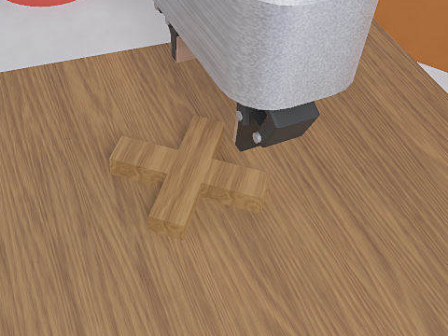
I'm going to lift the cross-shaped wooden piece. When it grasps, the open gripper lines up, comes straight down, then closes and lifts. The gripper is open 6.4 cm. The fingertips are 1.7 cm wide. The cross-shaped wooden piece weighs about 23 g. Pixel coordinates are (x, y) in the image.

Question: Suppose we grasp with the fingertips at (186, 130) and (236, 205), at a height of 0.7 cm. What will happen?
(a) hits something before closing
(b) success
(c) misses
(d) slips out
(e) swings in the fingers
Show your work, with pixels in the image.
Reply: Way in: a finger hits the cross-shaped wooden piece at (251, 194).
Answer: a
